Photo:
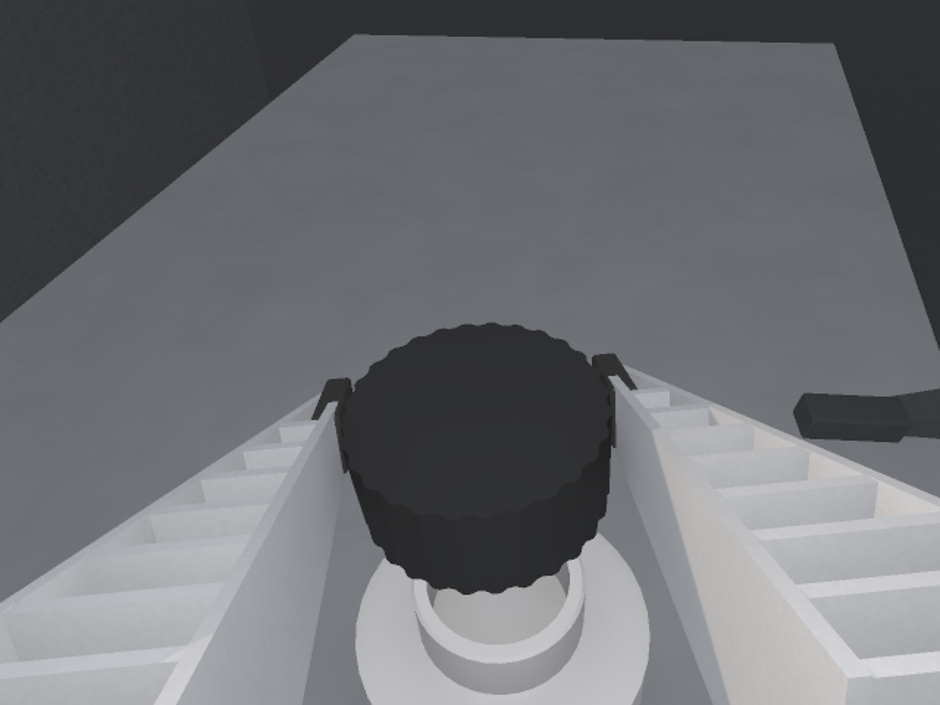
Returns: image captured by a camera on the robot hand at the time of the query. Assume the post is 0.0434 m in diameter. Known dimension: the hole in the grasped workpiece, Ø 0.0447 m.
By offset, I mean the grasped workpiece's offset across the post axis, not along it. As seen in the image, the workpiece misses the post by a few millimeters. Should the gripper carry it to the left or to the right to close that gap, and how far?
To the right, 1.1 mm
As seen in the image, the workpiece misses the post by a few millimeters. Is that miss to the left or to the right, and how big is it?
To the left, 1.1 mm
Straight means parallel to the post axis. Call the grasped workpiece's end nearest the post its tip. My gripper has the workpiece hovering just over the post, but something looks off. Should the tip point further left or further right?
Further left.
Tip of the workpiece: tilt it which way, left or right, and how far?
1.9° to the left
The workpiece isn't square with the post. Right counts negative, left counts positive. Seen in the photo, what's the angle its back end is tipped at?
1.9°
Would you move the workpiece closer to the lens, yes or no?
No
